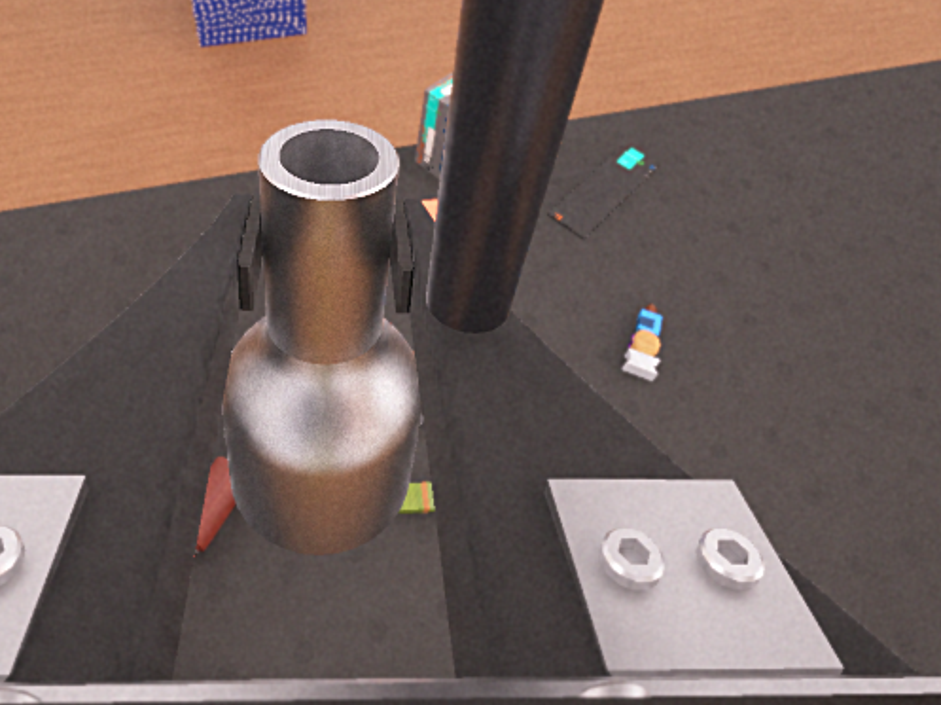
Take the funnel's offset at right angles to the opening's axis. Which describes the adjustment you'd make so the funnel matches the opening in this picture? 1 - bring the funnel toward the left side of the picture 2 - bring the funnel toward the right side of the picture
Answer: 1
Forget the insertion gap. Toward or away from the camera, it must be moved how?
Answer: Away from the camera
